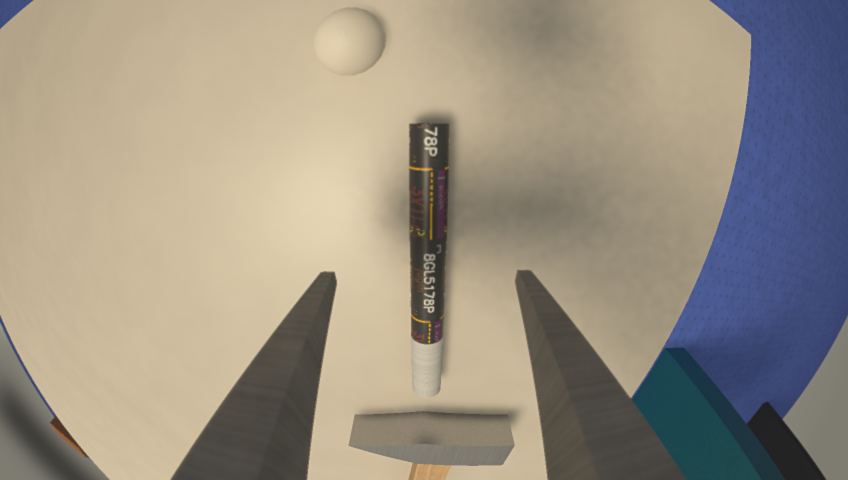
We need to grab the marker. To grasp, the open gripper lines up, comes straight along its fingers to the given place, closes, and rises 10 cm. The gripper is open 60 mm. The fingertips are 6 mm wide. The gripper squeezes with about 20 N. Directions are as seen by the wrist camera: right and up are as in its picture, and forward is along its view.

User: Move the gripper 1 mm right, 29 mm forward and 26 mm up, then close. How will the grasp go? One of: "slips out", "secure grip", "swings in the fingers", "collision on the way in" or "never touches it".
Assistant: secure grip
